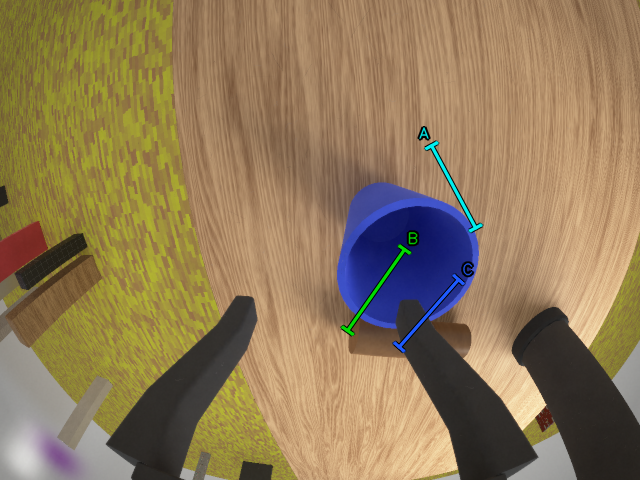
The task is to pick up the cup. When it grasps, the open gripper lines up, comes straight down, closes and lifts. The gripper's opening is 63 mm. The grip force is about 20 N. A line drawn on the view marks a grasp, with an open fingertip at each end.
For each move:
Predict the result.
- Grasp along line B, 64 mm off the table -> It's held firmly, and lifts cleanly.
